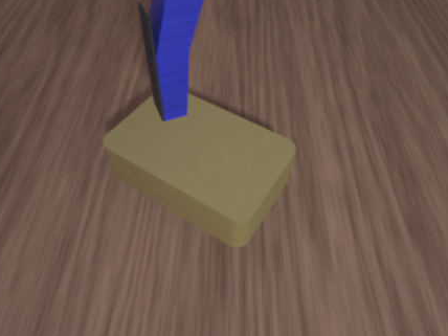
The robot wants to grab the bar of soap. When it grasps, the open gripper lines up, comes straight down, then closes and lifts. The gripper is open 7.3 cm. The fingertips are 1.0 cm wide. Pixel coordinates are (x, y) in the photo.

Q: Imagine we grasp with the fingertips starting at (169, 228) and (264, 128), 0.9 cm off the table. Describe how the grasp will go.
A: It's held firmly, and lifts cleanly.
